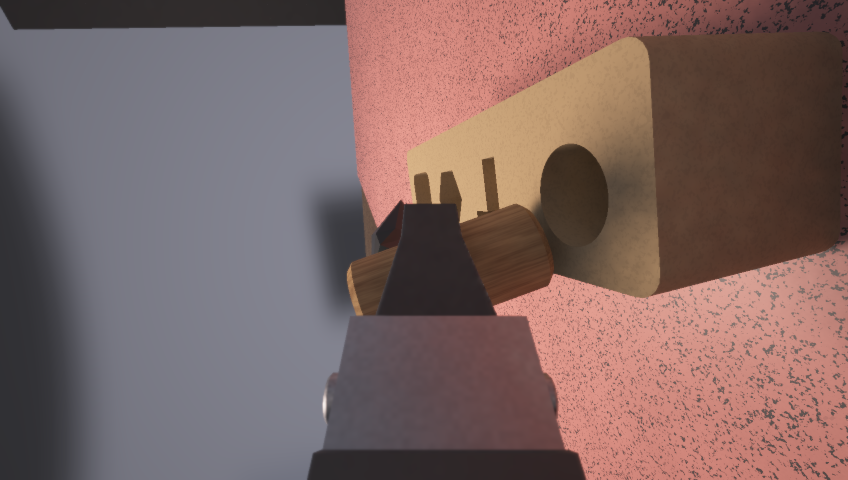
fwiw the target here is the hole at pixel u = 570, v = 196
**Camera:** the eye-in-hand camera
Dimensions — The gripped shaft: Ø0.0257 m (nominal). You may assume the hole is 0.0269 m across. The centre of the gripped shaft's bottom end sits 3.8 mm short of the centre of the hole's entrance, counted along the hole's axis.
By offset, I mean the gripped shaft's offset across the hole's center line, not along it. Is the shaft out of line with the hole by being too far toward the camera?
No

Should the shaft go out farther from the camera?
No

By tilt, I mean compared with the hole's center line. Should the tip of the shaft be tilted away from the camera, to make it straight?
Yes

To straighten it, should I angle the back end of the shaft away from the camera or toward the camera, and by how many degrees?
Toward the camera, 14 degrees

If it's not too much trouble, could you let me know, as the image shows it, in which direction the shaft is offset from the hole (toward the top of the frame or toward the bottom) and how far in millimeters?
Toward the bottom of the frame, 11 mm

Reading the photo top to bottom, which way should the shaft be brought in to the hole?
Toward the top

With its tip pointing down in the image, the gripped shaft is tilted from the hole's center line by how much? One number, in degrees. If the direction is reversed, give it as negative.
-10

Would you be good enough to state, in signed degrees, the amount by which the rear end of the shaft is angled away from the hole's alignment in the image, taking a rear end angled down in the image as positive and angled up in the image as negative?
+10°
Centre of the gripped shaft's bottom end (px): (535,242)
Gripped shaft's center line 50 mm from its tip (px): (374,301)
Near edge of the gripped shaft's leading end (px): (549,244)
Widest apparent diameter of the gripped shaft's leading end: 74 px
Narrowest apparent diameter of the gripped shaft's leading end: 22 px
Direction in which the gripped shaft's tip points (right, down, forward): [0.94, -0.34, 0.03]
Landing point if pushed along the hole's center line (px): (546,240)
